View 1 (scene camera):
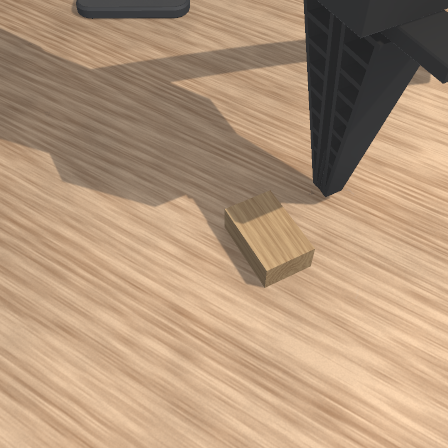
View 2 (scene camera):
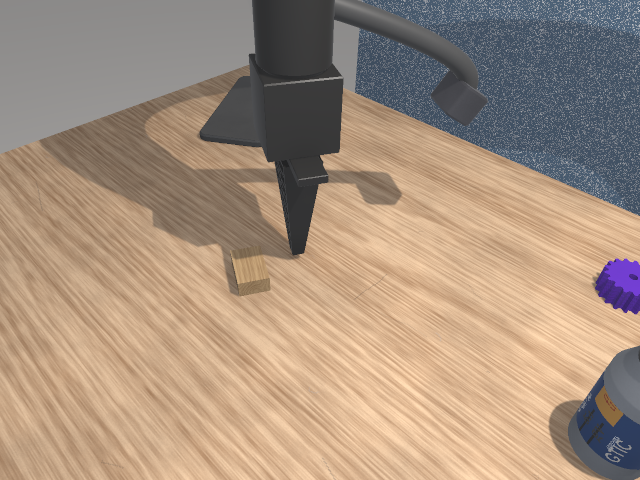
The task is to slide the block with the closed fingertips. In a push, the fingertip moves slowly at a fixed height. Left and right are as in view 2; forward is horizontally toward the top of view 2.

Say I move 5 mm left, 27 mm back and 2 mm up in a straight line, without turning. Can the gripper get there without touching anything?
Yes.
